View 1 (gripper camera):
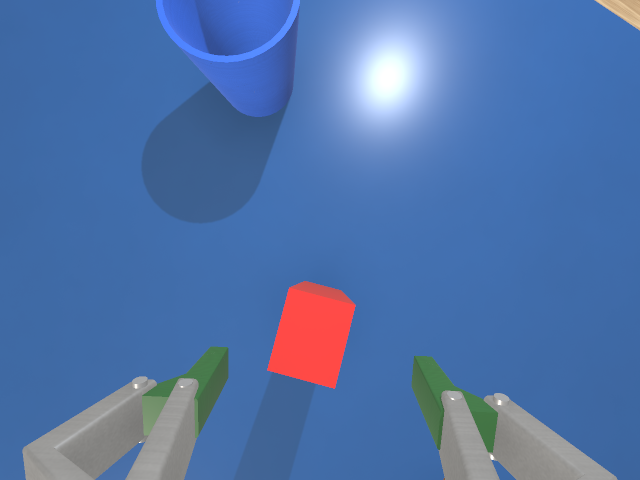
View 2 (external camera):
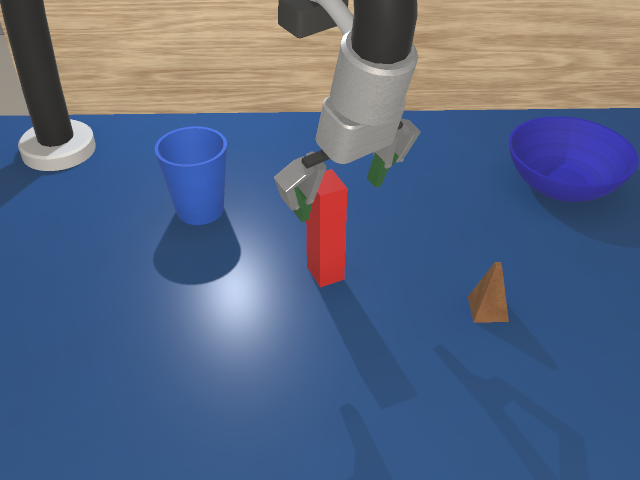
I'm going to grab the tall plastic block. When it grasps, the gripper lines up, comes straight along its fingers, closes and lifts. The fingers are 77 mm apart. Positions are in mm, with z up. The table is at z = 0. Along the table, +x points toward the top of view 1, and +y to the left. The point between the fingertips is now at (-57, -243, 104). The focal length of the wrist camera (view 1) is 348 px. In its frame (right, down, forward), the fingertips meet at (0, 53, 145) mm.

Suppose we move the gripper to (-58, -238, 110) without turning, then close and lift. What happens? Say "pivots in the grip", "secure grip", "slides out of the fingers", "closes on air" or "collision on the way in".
secure grip

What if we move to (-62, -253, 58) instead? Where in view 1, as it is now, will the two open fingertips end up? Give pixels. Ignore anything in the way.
(270, 350) and (410, 357)

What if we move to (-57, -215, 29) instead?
(217, 332) and (339, 337)

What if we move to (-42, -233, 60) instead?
(233, 314) and (373, 320)

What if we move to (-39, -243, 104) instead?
(229, 319) and (411, 327)

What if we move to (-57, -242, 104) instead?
(226, 363) and (410, 371)

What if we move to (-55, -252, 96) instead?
(254, 354) and (429, 362)

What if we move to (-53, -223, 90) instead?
(195, 346) and (362, 354)

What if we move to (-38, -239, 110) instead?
(217, 318) and (405, 326)
